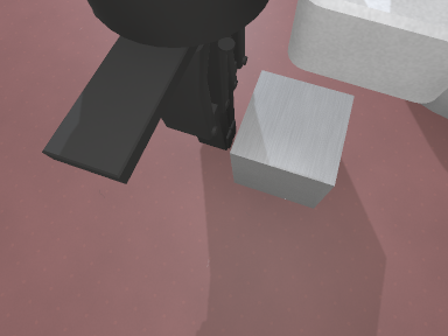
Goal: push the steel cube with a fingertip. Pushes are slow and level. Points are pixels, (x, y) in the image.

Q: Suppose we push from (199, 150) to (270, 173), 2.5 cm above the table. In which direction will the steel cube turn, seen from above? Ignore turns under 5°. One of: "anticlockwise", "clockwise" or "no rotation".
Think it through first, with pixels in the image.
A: In the image, it goes mostly right.
The center of mass is at (289, 142).
The push's line passes below the center of mass.
Pushing right, below the center of mass, turns it counterclockwise.
Answer: anticlockwise
